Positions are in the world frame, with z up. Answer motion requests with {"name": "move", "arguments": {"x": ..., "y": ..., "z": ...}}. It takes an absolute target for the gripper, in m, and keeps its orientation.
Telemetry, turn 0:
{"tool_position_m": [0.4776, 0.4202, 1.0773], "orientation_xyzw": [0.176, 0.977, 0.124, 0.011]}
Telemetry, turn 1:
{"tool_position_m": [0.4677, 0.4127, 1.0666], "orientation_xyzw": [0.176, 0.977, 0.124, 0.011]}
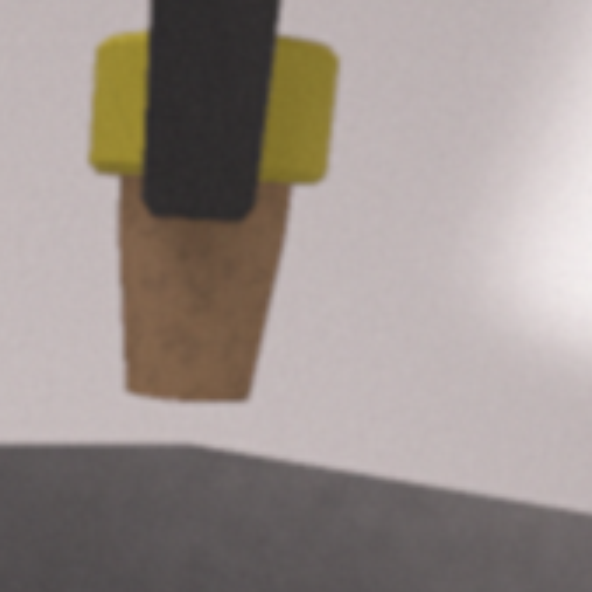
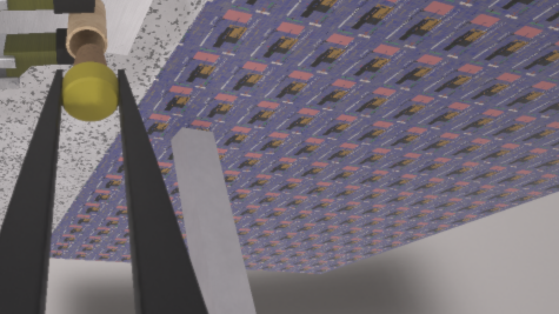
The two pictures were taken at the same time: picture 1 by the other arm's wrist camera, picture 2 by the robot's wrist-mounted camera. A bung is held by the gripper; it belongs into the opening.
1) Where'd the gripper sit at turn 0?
[0.4776, 0.4202, 1.0773]
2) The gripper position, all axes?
[0.4677, 0.4127, 1.0666]
